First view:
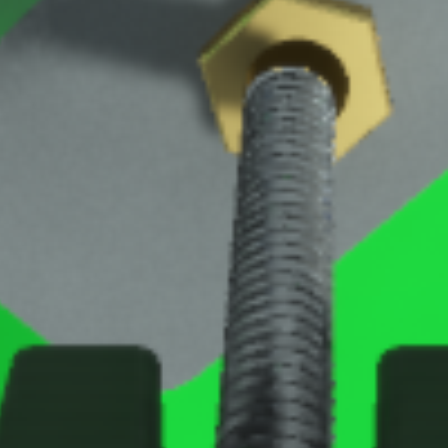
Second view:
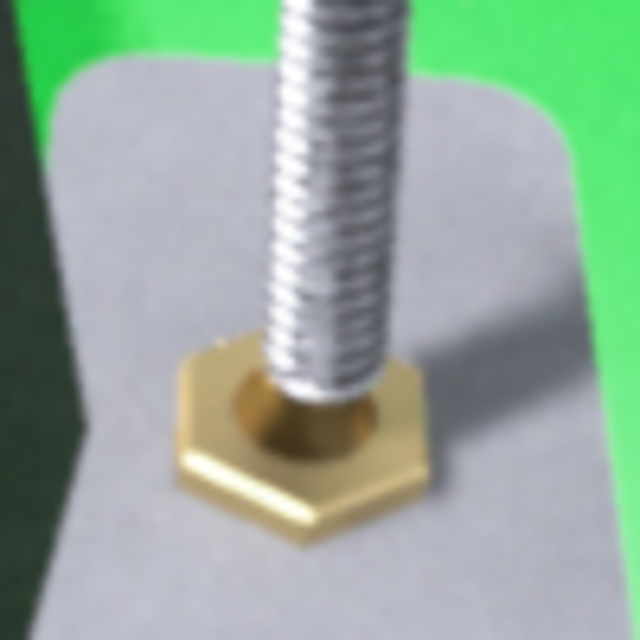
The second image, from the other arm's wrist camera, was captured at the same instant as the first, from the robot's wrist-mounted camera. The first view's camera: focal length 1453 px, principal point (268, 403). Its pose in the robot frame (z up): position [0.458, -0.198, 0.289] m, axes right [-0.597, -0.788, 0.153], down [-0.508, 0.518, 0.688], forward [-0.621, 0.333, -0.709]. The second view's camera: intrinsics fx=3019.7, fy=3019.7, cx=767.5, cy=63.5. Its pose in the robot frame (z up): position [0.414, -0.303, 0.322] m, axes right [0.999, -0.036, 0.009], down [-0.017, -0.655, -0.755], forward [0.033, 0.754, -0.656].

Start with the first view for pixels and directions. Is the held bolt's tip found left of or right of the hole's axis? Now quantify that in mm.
1 mm left
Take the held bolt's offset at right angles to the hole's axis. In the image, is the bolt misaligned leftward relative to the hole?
Yes
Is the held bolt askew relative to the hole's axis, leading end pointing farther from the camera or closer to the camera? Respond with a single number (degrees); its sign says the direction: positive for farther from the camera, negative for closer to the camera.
-8
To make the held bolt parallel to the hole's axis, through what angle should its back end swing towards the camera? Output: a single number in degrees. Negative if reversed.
8
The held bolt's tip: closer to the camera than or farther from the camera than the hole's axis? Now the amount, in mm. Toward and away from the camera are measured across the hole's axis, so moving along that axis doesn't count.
0 mm
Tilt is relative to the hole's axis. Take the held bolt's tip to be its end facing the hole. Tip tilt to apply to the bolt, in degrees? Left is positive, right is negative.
+2°
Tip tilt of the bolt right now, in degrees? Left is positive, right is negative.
-2°
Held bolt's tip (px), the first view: (289, 104)
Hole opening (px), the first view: (297, 88)
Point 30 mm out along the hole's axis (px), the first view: (303, 255)
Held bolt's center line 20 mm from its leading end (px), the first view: (283, 245)
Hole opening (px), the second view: (306, 410)
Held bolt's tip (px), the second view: (325, 364)
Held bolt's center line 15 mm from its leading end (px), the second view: (337, 169)
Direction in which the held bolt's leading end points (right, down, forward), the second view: [-0.13, 0.84, 0.53]
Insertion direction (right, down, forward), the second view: [-0.23, 0.76, 0.61]
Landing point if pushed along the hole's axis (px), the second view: (316, 406)
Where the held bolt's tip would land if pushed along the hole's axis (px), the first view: (288, 86)
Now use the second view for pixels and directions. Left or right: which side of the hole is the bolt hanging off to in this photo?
right
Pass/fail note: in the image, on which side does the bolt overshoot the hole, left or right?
Right
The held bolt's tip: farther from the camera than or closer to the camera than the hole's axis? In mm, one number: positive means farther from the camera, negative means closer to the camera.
0
